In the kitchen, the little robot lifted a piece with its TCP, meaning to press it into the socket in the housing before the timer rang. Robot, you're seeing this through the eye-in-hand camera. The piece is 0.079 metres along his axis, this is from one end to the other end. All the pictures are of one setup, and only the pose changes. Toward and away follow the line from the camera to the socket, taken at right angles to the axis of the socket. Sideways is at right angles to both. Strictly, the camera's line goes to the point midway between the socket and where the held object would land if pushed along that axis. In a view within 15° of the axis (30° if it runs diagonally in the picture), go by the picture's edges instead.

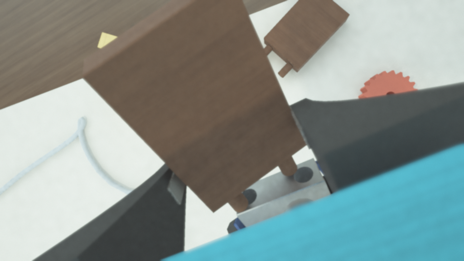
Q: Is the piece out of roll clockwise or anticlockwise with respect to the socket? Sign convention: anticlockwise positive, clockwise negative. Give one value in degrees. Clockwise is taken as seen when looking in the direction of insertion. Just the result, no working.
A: 17

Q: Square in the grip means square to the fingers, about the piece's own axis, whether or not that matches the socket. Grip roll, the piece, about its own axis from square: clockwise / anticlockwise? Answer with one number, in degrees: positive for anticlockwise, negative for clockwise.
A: 17

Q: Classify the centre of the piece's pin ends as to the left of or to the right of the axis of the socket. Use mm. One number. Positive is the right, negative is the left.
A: -3.8

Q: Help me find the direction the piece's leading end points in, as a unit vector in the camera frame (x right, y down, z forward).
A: [0.44, 0.67, 0.60]

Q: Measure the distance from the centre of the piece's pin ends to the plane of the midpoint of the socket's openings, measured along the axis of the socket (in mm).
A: 1.5 mm

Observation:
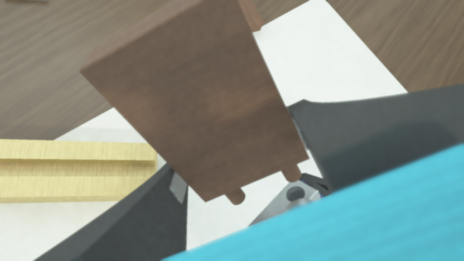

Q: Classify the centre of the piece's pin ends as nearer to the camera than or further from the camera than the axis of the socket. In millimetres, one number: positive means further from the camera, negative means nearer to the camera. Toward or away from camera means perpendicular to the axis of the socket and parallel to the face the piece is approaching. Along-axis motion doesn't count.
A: 9.7

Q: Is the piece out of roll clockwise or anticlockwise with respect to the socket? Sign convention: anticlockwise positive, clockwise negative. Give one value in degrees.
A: -34

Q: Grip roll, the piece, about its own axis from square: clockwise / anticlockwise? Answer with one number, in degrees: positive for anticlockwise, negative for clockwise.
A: 0

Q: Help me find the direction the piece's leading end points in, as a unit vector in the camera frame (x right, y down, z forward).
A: [0.44, 0.67, 0.60]

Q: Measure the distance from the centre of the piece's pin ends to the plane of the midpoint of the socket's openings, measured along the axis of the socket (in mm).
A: 6.8 mm

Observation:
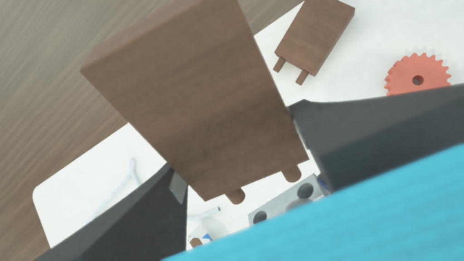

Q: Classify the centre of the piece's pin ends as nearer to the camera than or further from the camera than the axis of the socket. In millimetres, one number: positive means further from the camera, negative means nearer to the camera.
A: -1.1

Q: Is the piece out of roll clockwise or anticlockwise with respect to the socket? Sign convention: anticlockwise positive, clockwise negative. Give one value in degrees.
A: -1

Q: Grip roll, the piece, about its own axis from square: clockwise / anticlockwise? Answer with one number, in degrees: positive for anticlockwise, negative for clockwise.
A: -1

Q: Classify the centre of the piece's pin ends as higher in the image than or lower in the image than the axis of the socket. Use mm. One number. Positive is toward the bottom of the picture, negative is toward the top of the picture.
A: -1.7

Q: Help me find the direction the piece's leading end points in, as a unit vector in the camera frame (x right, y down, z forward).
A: [0.44, 0.67, 0.60]

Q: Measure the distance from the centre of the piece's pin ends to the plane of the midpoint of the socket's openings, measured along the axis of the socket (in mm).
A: 14.7 mm

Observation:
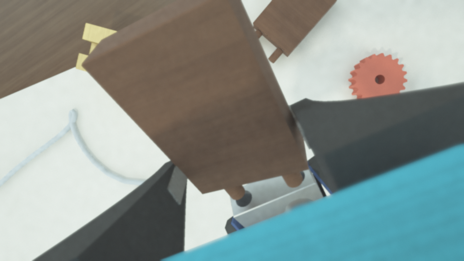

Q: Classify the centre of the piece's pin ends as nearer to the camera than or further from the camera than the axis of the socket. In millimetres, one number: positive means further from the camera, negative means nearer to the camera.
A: -3.0

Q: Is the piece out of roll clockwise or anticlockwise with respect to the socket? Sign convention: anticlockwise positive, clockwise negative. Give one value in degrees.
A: -12

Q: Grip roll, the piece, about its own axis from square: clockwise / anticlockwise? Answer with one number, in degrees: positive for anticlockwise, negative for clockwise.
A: -12

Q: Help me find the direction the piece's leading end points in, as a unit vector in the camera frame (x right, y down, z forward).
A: [0.44, 0.67, 0.60]

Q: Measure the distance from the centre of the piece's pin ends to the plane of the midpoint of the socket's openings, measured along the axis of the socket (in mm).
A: 6.2 mm
